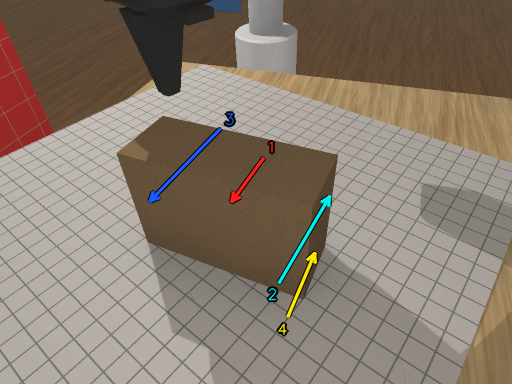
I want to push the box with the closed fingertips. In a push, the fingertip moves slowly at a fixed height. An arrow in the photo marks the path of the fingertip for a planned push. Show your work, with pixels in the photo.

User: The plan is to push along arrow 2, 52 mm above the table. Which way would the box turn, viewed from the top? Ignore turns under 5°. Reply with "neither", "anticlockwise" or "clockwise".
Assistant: Center of mass: (230, 204)
Path: (279, 282) to (329, 196)
Looking along the push, its line passes 56 mm right of the center of mass.
Pushing on the right turns it counterclockwise.
Answer: anticlockwise
